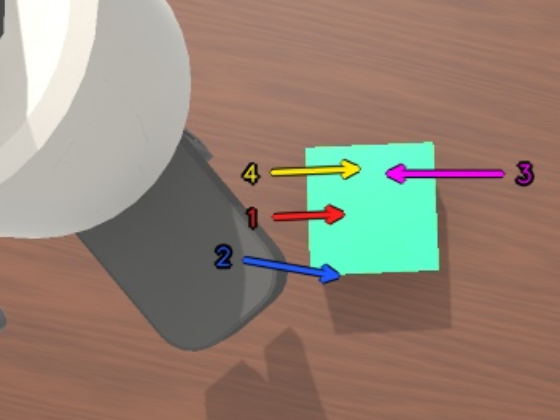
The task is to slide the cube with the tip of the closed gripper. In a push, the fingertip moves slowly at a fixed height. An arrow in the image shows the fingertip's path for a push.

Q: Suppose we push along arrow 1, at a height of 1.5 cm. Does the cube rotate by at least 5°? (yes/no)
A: no
